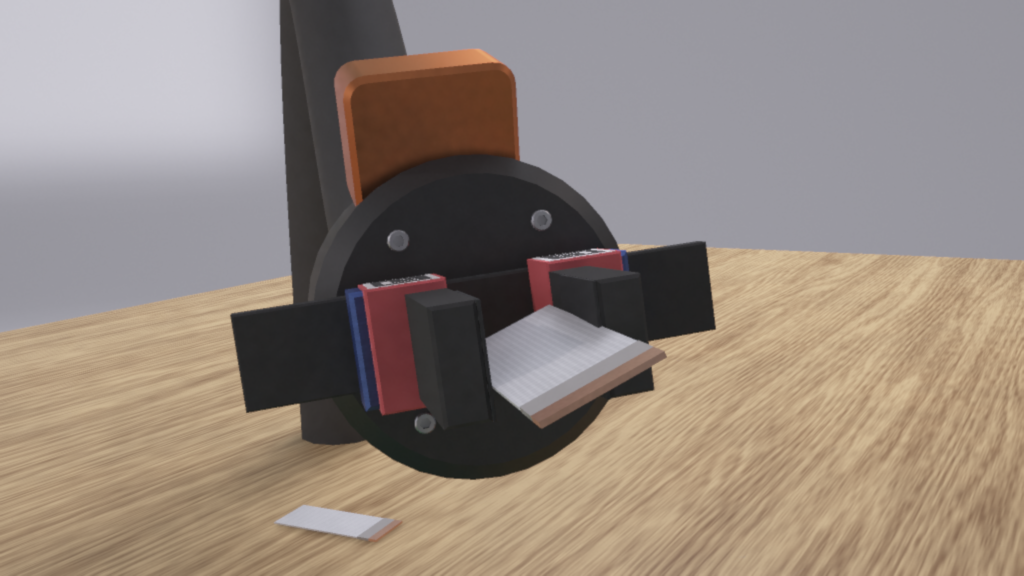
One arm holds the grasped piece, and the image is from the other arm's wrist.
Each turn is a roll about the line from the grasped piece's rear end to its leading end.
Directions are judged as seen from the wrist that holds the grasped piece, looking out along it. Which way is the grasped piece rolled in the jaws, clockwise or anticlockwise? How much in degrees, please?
clockwise, 18 degrees
